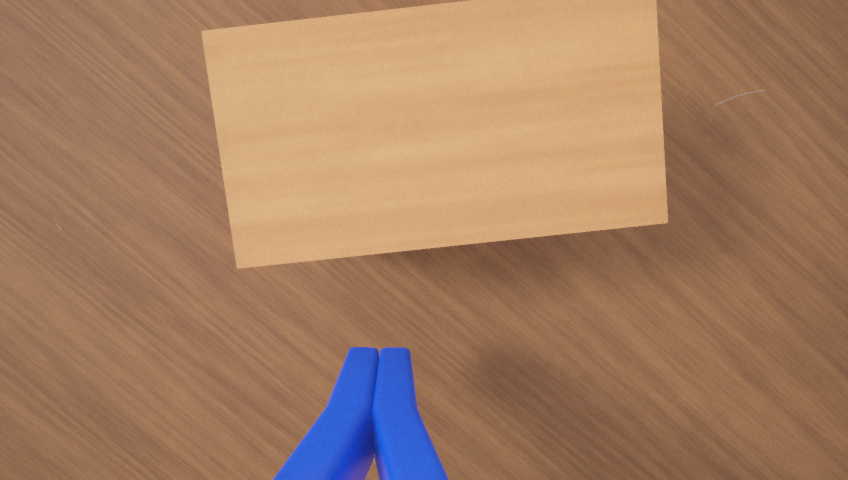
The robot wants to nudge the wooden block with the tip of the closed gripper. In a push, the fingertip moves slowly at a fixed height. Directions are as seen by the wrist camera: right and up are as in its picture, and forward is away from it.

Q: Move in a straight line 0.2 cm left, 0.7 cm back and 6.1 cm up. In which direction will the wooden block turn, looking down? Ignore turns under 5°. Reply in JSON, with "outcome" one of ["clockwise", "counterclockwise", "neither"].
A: {"outcome": "clockwise"}

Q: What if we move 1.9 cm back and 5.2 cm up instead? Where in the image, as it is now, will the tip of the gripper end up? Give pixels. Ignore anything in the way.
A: (371, 135)

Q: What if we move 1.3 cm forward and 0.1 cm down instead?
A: (384, 365)

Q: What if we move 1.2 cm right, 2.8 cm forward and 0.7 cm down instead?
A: (431, 374)

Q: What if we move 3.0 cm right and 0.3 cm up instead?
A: (510, 364)
